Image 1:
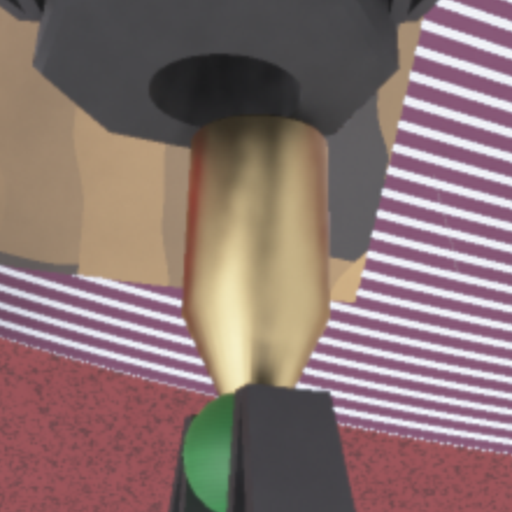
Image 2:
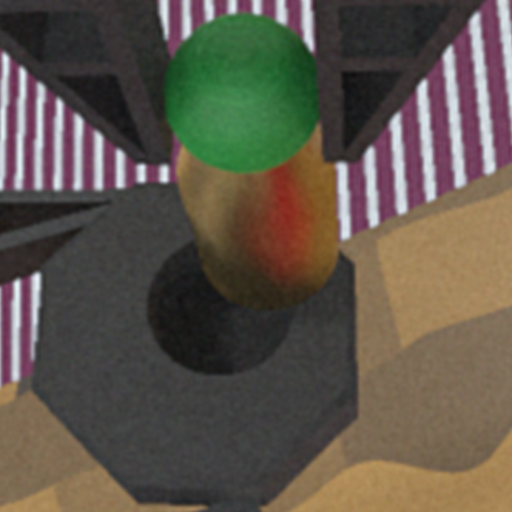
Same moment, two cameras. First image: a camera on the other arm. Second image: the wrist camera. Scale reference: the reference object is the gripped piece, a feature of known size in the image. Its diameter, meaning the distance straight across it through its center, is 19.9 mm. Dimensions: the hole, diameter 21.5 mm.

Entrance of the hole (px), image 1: x=225, y=94
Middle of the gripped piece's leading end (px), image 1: x=259, y=144
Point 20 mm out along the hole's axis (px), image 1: x=219, y=228
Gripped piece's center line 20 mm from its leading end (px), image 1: x=256, y=274
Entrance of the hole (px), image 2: x=220, y=304
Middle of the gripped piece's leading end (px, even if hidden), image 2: x=269, y=246
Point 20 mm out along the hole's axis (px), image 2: x=204, y=253
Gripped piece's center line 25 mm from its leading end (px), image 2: x=256, y=171
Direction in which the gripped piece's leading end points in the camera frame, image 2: [0.02, 0.51, 0.86]
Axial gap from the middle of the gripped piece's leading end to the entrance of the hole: 3 mm
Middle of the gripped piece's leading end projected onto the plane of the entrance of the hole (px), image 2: x=270, y=253
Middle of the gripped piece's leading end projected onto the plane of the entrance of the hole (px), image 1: x=259, y=127

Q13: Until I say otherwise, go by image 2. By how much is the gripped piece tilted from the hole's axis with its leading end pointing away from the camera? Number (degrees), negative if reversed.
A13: 0

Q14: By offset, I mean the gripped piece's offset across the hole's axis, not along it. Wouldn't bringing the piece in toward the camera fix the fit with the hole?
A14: Yes

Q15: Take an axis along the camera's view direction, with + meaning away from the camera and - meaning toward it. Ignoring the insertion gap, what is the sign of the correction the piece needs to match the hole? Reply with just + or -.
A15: -

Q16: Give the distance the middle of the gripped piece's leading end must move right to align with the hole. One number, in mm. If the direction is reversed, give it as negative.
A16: -9

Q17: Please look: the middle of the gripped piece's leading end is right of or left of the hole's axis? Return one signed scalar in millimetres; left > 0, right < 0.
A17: -9
